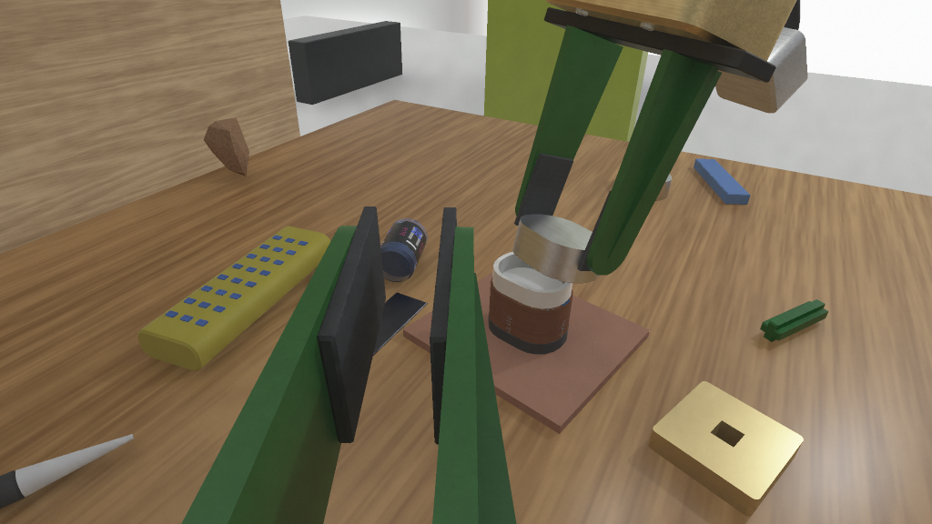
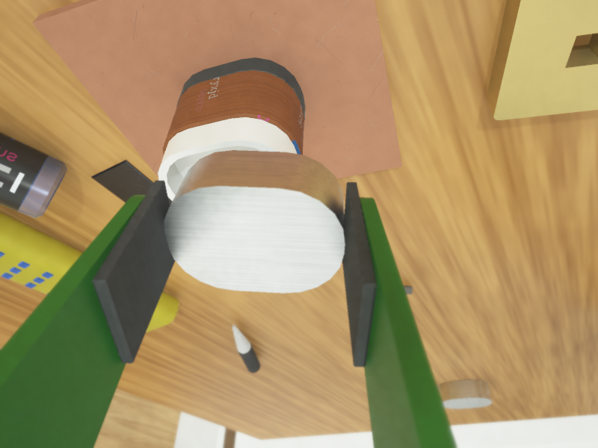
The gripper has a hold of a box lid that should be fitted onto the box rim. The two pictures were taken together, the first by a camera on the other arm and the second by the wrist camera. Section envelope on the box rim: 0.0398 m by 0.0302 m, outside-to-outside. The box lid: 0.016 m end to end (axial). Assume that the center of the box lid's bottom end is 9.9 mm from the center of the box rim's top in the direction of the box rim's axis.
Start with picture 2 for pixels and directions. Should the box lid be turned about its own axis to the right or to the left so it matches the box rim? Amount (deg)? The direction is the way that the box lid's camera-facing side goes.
Left, 17 degrees
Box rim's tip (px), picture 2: (228, 184)
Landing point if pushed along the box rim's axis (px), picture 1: (552, 279)
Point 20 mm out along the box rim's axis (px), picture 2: (217, 241)
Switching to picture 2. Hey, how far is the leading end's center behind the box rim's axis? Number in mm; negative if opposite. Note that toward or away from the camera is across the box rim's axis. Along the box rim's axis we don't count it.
-5
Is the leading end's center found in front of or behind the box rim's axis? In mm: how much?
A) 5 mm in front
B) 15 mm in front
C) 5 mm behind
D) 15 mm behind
A
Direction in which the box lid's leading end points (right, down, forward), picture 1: [-0.19, 0.90, 0.38]
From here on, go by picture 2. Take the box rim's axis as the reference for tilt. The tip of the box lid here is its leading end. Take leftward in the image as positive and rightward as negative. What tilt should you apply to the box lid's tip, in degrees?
5°
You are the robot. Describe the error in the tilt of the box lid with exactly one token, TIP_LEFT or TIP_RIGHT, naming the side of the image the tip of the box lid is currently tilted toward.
TIP_RIGHT
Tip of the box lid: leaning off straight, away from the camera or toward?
Away
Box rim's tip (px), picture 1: (533, 270)
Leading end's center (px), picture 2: (263, 205)
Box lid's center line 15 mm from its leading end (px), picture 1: (562, 232)
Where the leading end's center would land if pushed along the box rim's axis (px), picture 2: (266, 178)
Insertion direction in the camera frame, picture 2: [0.04, -0.79, 0.61]
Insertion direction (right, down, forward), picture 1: [-0.02, 0.85, 0.53]
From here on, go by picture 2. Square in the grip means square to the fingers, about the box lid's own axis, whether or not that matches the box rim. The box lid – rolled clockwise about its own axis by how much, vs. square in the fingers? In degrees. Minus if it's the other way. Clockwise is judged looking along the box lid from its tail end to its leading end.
0
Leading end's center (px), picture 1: (554, 262)
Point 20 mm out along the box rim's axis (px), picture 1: (536, 234)
